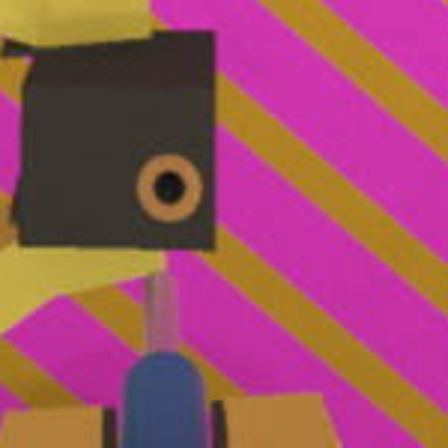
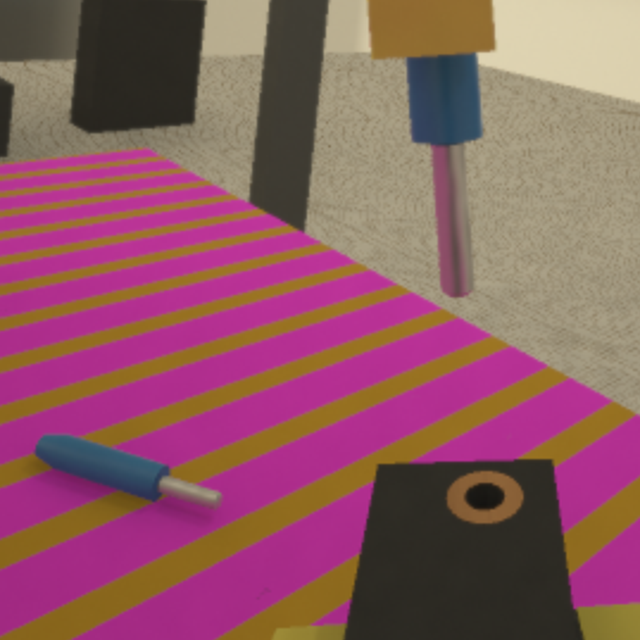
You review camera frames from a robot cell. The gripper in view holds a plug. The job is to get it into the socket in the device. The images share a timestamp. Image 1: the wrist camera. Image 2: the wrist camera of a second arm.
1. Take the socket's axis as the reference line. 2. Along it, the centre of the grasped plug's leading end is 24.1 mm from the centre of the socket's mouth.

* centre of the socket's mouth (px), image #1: (169, 187)
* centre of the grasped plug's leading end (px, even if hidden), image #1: (159, 284)
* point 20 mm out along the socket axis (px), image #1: (162, 276)
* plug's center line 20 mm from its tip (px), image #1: (163, 410)
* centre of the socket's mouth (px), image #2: (484, 496)
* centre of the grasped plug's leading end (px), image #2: (458, 293)
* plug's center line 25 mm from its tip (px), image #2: (443, 78)
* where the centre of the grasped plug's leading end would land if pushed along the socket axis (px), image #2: (471, 497)
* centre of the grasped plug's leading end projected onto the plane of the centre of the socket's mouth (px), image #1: (168, 176)

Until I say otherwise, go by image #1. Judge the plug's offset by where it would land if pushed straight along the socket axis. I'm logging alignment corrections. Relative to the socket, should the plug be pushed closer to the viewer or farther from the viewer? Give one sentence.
It should be pushed farther from the viewer.

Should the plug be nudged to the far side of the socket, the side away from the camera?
Yes

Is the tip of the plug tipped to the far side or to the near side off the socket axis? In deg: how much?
far side, 1°

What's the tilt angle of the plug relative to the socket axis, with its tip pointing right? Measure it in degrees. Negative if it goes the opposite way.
-4

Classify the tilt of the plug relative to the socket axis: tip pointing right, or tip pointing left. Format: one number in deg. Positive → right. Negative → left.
-4

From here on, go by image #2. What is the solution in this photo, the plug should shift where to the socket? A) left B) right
B

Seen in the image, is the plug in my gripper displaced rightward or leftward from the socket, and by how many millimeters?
Leftward, 1.5 mm
